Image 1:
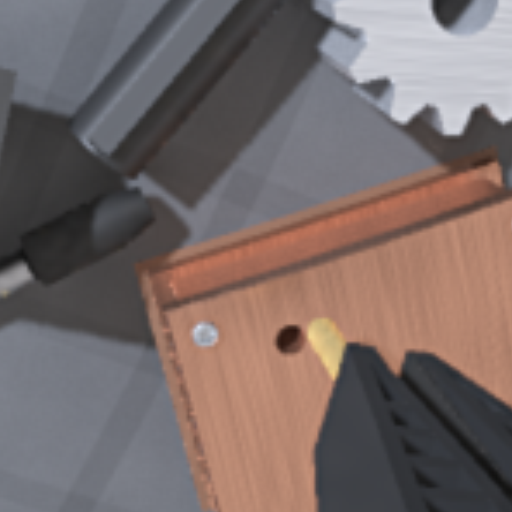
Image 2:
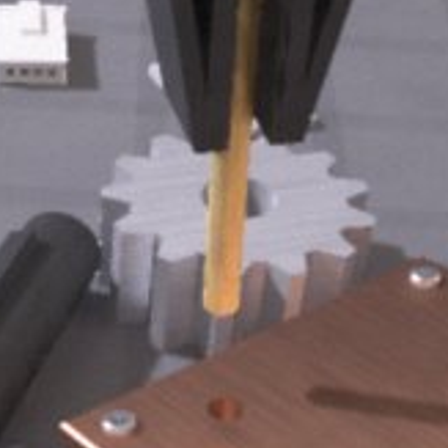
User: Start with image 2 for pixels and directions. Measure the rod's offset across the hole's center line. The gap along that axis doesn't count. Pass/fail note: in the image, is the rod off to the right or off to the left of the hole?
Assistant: Off to the left

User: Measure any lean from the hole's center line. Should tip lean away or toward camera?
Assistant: toward

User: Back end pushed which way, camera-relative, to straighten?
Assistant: Away from the camera.

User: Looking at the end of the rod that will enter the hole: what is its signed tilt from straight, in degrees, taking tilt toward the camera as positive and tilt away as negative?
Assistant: -3°

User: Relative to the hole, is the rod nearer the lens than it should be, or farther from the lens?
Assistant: Farther

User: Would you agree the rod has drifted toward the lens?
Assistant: No
